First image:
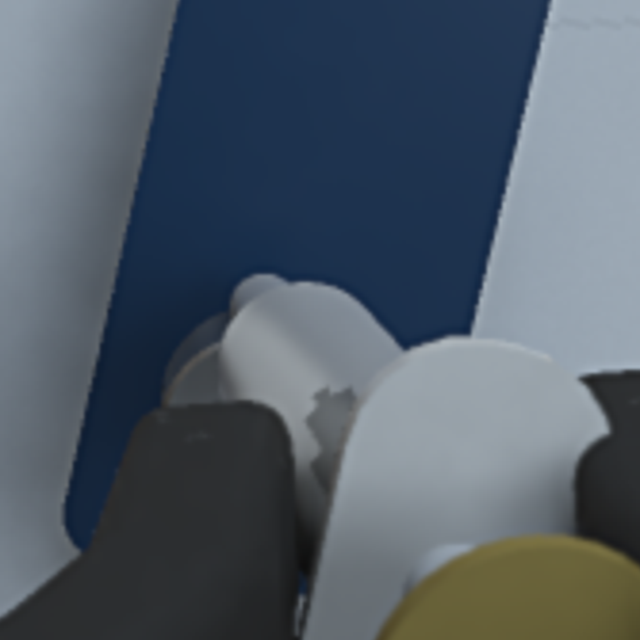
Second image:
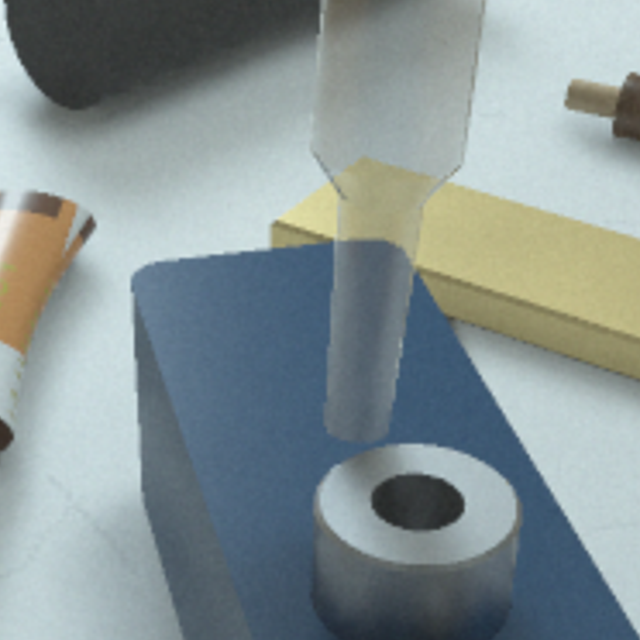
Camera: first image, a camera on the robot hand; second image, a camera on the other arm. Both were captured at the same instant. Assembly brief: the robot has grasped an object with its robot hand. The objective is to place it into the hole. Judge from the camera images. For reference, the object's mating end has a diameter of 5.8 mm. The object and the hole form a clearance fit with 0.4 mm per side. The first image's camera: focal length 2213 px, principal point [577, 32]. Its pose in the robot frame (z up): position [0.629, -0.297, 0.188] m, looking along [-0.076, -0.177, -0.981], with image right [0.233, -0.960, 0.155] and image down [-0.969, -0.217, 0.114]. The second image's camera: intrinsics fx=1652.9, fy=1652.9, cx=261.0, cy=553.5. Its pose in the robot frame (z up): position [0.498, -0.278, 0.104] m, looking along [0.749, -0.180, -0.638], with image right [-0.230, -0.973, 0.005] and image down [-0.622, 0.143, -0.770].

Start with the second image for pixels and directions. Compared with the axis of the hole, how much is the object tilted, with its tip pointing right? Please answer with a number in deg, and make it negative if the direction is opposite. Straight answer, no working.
-3

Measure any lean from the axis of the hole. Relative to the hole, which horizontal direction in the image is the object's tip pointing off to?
Left

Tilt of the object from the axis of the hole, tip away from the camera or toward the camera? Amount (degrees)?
Toward, 6°

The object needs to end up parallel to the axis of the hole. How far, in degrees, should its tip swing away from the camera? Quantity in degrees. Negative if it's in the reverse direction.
6

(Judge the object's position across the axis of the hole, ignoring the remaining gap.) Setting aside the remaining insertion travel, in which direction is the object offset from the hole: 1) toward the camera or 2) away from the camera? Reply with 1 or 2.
2

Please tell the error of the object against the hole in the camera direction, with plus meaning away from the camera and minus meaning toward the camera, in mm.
+8.0 mm
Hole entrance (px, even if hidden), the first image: [261, 432]
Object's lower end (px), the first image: [263, 306]
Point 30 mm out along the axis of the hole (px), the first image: [268, 583]
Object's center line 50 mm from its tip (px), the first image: [380, 483]
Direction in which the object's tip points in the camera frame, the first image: [-0.25, -0.05, 0.97]
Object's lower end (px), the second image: [356, 426]
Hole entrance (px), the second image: [417, 501]
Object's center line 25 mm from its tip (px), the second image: [393, 91]
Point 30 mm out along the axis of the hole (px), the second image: [451, 92]
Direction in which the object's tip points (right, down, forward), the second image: [-0.06, 0.83, 0.56]
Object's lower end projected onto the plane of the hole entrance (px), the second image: [356, 431]
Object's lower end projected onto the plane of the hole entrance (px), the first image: [263, 305]

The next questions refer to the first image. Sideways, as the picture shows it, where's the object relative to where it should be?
Too far right
